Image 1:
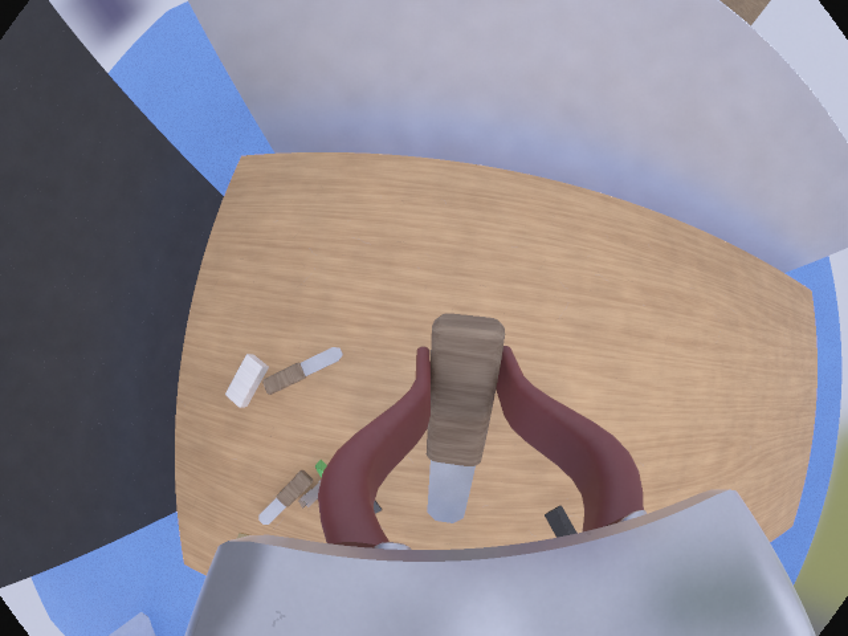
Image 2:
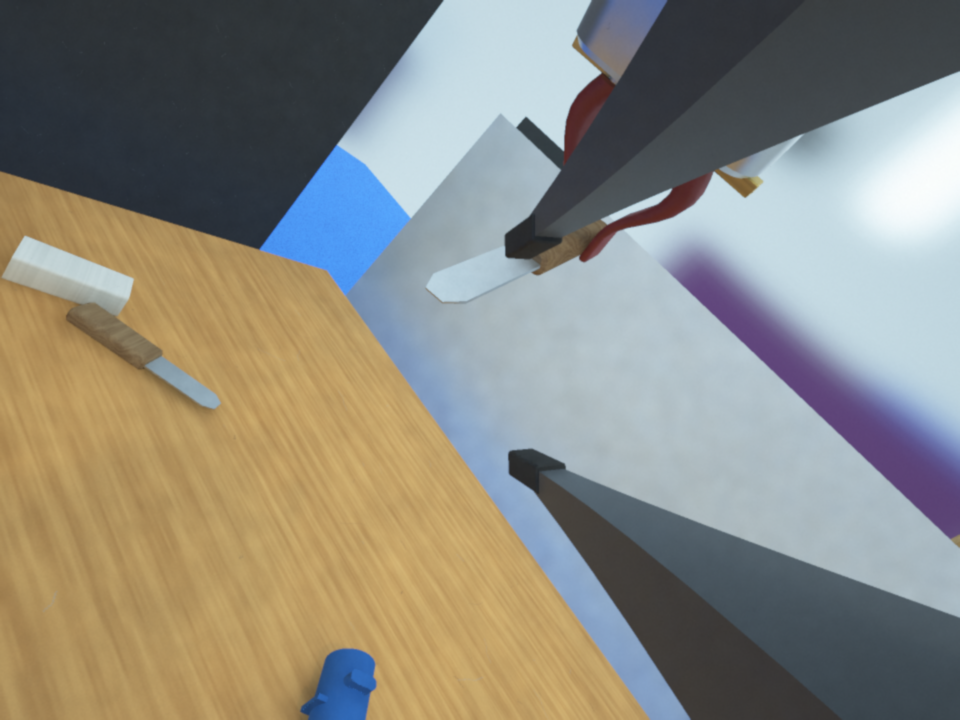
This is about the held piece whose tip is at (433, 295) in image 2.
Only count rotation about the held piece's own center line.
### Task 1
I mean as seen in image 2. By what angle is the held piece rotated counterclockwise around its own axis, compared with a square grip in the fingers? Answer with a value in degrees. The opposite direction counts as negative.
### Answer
12
